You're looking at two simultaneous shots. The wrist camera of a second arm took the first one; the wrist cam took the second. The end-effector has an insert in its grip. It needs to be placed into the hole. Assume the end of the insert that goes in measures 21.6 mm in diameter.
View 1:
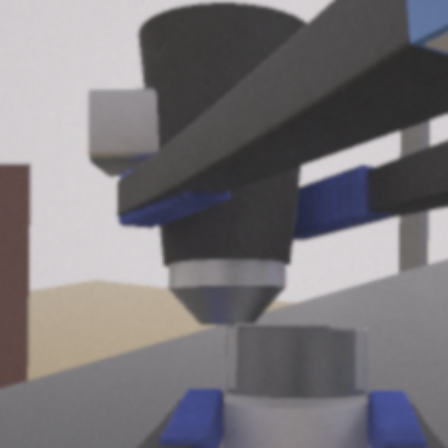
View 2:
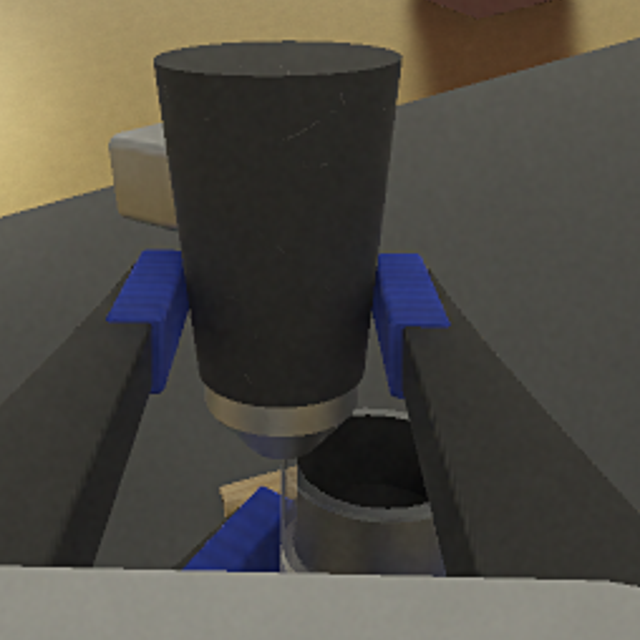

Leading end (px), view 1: [227, 324]
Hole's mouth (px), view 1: [296, 326]
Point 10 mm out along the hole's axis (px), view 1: [297, 273]
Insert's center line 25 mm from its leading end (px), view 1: [227, 189]
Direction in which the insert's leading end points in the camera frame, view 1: [0.02, 0.98, -0.21]
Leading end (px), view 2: [282, 440]
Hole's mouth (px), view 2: [377, 457]
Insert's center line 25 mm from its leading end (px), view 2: [280, 267]
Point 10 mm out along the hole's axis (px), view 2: [378, 387]
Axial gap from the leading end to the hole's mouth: 0.3 mm
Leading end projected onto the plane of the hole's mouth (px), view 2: [282, 442]
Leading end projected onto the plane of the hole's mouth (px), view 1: [227, 326]
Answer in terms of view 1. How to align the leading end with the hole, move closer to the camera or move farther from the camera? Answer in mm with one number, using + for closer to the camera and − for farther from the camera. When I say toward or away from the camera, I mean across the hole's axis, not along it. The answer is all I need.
-4.6
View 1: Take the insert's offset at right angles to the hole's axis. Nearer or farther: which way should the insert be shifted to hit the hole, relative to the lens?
Farther
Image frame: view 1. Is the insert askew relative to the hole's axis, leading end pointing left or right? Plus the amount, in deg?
2 degrees right
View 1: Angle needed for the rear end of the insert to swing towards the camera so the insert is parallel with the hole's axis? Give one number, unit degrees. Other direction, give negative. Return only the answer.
1
